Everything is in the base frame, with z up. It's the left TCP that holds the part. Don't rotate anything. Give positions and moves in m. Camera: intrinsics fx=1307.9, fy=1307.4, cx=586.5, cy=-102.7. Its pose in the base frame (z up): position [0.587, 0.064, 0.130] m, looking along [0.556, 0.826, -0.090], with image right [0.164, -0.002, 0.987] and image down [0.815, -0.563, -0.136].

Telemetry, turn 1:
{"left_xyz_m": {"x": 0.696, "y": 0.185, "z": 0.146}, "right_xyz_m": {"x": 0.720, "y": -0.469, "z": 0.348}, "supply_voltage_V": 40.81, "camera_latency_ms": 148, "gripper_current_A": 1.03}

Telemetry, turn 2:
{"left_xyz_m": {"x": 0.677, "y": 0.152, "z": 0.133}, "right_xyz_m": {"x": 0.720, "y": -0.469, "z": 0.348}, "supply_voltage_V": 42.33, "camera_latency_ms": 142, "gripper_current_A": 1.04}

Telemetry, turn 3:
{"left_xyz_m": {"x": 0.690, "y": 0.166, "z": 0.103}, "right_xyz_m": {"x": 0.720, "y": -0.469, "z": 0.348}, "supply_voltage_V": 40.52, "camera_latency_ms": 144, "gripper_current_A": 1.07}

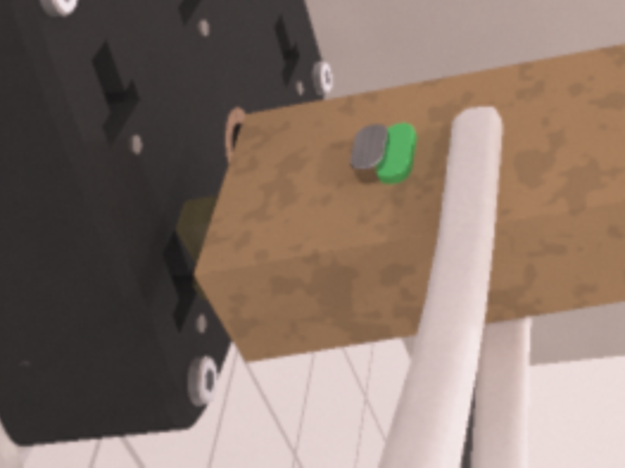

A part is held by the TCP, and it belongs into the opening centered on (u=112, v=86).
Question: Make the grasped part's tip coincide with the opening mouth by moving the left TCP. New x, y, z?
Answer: {"x": 0.670, "y": 0.171, "z": 0.099}
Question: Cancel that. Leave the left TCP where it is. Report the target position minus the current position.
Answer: {"x": 0.000, "y": 0.000, "z": 0.000}
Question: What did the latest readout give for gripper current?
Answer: 1.07 A
